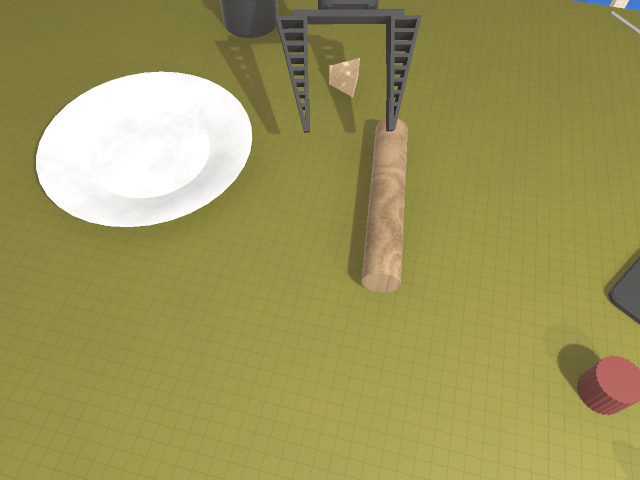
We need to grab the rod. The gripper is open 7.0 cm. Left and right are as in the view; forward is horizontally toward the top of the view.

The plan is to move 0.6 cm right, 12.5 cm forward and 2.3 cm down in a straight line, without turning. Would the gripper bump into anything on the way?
No.
